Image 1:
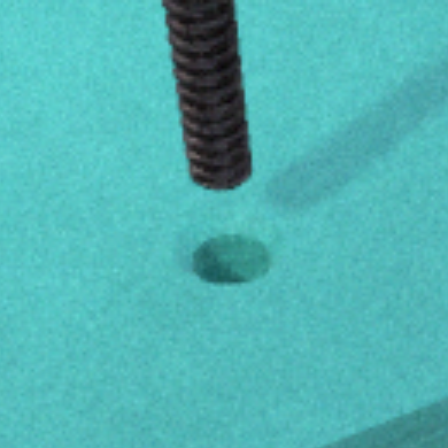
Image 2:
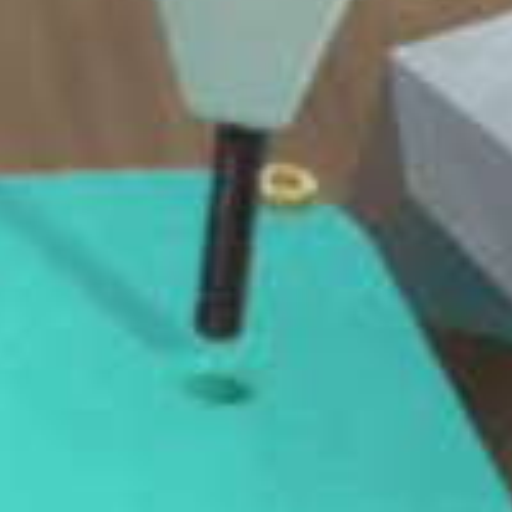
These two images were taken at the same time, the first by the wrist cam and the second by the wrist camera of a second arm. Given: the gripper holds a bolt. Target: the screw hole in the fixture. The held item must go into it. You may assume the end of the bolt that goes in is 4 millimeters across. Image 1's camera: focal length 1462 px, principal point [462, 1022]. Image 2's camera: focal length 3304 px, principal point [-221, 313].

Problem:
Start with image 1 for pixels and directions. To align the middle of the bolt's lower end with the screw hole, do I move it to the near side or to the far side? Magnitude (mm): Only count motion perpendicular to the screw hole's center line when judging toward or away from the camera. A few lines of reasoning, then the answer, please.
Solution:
Image 1: tip at [220, 171], screw hole at [229, 246]
Image 2: tip at [217, 330], screw hole at [218, 380]
Let g be the gap along the axis, d the offset away from image 1's camera, and s the offset to the right in image 1
s ≈ 0.0 mm
In image 1 it looks 4.0 mm out along the axis: 0.81 g + 0.59 d = 4.0
In image 2 it looks -0.6 mm across the axis (right is positive): -1.0 d + 0.06 s = -0.6
Solving: g = 4.5 mm, d = 0.6 mm
Answer: Near side, 0.6 mm
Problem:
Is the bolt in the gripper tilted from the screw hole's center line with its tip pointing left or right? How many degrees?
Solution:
0°
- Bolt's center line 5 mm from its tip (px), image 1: [209, 86]
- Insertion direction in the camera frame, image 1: [-0.03, 0.44, 0.90]
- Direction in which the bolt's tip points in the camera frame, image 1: [-0.03, 0.44, 0.90]
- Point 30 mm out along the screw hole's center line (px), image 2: [261, 37]
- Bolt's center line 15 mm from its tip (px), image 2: [237, 161]
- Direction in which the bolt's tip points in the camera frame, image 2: [-0.03, 0.84, 0.53]
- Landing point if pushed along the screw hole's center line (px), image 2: [211, 378]
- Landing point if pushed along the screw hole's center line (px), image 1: [229, 240]
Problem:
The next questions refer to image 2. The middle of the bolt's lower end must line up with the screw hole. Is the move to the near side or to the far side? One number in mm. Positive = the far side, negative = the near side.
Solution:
-0.1
